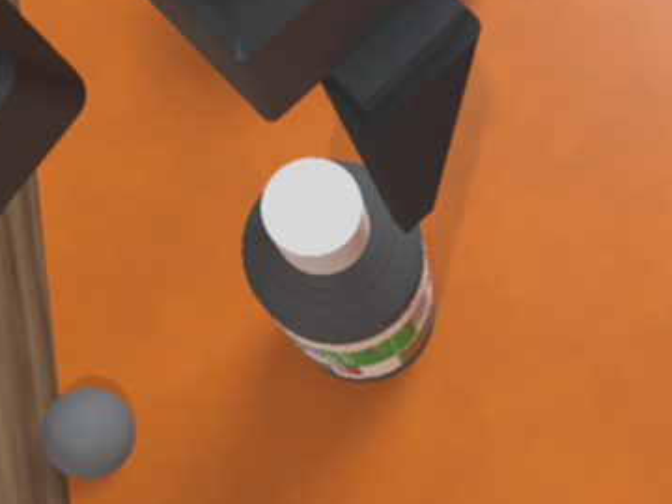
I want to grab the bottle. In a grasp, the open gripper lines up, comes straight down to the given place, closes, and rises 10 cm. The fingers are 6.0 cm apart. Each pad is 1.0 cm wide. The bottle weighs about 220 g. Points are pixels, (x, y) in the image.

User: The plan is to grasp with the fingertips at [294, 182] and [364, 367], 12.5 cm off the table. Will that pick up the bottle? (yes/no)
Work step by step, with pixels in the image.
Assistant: Way in: clear.
The fingers overlap it by 2.4 cm from their tips.
Width at the pads: 3.2 cm
Once gripped, the pads press on it about 20° from head-on.
Weight: about 220 g
Center of mass: [346, 278], 0.3 cm horizontally from the middle of where it's gripped
The pads can hold that.
Answer: yes
